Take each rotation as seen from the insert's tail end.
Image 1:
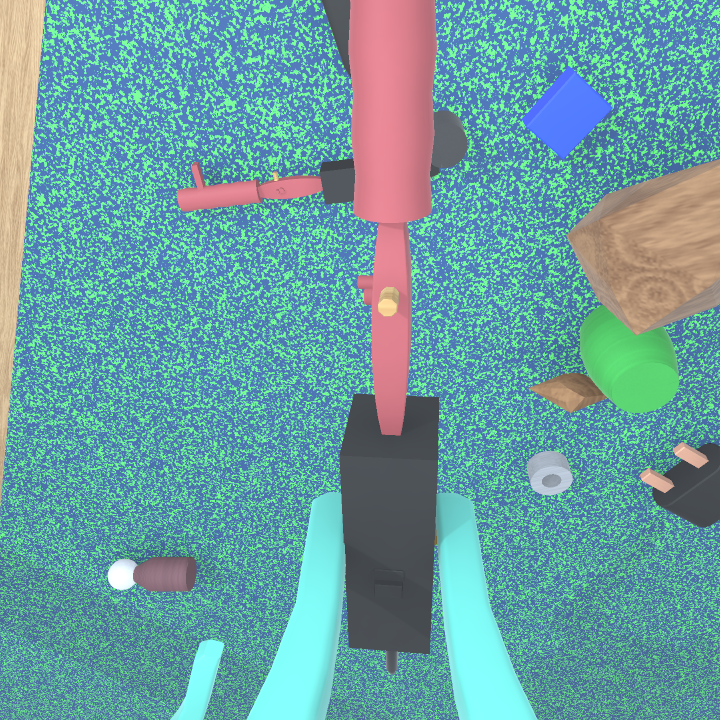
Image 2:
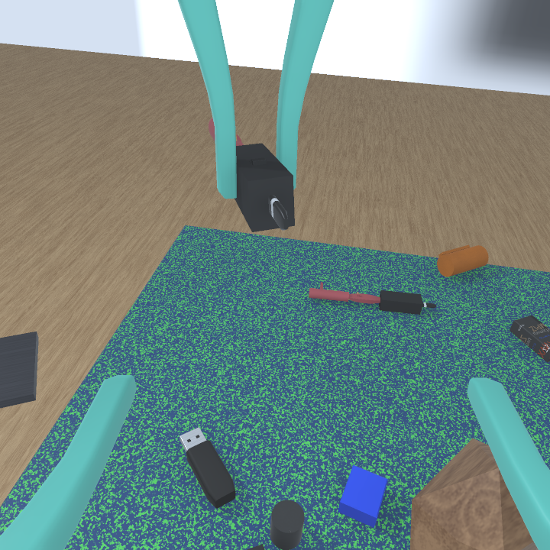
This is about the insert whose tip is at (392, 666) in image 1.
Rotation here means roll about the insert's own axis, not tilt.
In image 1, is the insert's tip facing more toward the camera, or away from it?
Away
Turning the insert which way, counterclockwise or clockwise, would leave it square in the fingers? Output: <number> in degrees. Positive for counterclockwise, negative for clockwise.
+4.2
